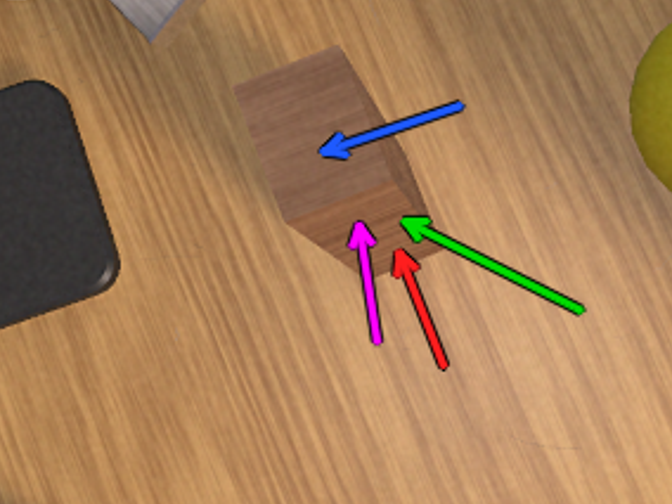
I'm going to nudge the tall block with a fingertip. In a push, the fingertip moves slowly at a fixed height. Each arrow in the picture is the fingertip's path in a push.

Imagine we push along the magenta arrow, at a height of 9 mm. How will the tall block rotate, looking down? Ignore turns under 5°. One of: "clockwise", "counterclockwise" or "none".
clockwise
